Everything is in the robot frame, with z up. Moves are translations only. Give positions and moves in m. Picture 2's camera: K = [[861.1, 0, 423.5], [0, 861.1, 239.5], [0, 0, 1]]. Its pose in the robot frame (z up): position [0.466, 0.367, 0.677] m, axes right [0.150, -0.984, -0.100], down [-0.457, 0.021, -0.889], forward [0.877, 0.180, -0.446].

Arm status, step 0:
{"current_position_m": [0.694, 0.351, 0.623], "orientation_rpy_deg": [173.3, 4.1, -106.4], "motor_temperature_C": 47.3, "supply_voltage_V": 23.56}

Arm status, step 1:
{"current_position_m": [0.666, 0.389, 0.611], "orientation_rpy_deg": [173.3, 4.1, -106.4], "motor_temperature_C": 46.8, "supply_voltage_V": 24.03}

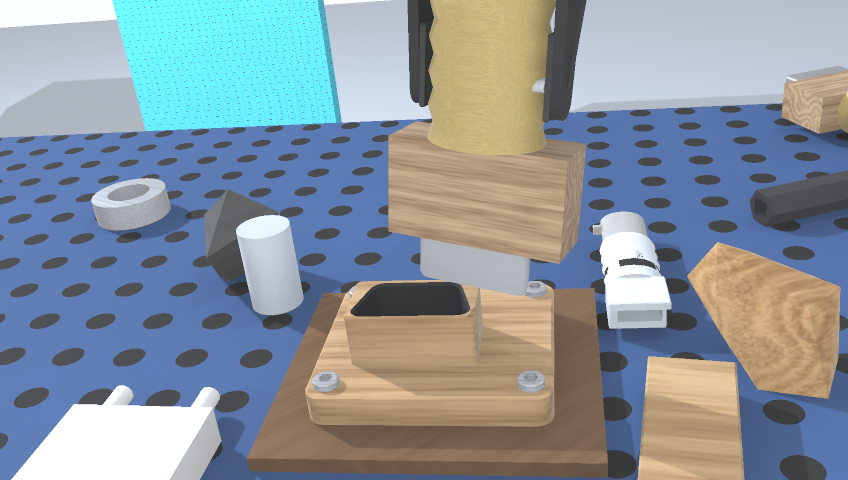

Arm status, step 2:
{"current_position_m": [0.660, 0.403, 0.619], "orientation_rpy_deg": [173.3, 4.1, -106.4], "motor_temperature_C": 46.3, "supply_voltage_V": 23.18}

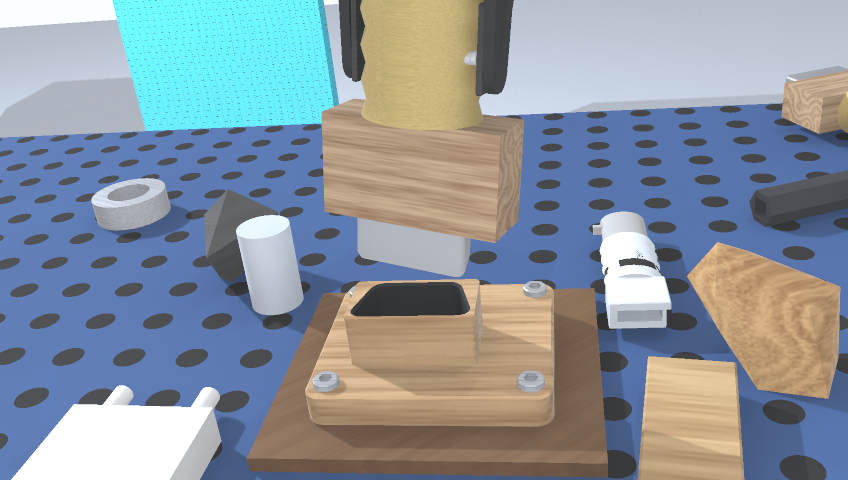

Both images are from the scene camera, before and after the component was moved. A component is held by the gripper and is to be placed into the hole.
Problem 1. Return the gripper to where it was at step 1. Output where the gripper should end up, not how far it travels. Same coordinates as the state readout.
[0.666, 0.389, 0.611]
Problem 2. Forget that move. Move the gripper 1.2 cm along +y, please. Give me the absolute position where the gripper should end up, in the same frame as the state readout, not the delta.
[0.660, 0.415, 0.619]
